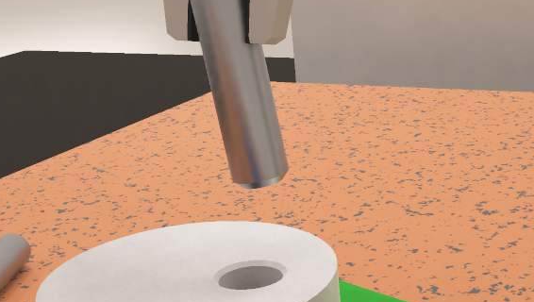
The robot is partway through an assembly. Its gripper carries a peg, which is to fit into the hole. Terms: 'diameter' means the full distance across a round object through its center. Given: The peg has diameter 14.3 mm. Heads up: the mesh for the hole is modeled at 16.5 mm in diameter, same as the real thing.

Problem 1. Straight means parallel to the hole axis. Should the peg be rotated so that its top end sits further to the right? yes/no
yes
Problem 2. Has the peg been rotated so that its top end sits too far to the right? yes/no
no
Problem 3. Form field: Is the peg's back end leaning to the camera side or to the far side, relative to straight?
The back end leans 3.9° to the far side.
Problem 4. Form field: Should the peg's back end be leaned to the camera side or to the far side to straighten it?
The back end should be leaned 3.9° to the camera side.
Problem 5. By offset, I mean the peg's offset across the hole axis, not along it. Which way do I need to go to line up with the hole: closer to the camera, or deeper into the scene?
Deeper into the scene.
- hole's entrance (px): (250, 274)
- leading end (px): (262, 182)
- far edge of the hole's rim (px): (249, 262)
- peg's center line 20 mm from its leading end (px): (244, 104)
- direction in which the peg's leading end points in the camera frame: [0.19, 0.95, 0.23]
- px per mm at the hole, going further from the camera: 1.5
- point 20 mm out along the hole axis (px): (242, 200)
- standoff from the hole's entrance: 25 mm
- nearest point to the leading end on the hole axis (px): (240, 182)
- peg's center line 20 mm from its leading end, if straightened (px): (254, 103)
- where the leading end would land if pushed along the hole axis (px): (271, 273)
